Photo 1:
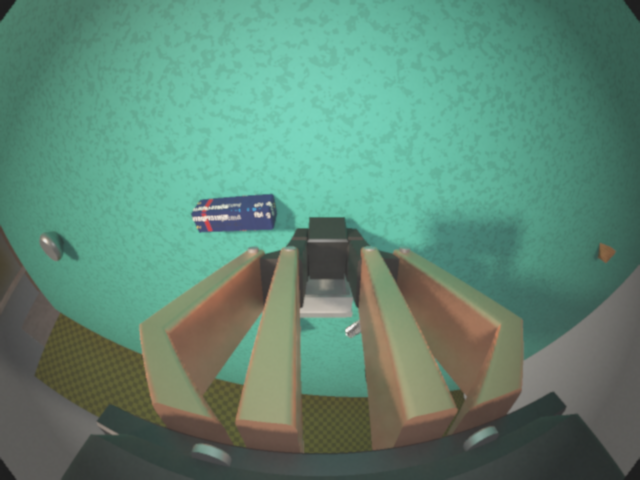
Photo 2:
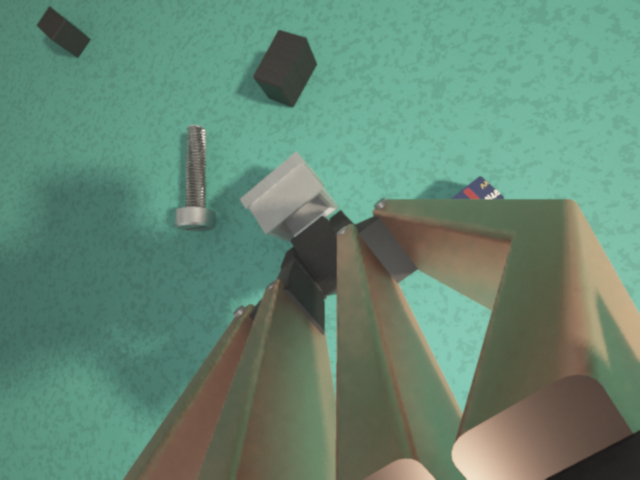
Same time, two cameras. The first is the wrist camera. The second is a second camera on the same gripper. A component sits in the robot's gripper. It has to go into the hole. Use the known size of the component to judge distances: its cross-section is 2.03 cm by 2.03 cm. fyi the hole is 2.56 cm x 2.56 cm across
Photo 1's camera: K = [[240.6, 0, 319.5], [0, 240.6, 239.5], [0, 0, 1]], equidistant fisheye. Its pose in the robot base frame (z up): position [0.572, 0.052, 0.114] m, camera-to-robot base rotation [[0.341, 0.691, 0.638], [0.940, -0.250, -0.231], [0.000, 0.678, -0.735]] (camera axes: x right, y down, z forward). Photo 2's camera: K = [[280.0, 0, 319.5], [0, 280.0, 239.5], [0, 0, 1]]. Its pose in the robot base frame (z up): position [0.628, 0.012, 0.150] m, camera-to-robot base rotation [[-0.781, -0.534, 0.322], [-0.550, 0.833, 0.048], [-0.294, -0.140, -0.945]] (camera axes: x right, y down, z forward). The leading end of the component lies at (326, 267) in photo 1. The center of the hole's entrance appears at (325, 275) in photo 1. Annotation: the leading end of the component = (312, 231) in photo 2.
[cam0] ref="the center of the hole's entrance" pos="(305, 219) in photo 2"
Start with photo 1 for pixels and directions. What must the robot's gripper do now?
It's lined up and straight, so guide it straight in.

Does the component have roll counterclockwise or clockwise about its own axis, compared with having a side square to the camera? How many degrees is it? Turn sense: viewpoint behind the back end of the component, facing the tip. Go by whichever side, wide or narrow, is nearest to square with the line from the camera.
counterclockwise, 2.5°

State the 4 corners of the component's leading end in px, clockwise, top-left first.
(311, 256), (340, 256), (342, 279), (311, 279)

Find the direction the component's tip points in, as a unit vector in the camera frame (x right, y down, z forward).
[0.00, 0.74, 0.68]

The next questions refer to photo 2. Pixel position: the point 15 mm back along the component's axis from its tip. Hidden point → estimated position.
(328, 254)

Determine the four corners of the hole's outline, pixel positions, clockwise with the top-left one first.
(275, 230), (317, 197), (331, 210), (295, 238)

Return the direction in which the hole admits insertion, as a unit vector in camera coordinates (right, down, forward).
[-0.55, -0.79, 0.29]

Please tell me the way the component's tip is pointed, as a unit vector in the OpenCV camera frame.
[-0.55, -0.79, 0.29]

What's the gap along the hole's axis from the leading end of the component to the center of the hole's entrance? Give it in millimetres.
7 mm

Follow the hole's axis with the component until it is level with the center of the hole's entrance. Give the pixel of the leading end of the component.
(305, 220)

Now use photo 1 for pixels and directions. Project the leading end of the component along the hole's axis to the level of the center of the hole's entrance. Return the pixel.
(326, 274)
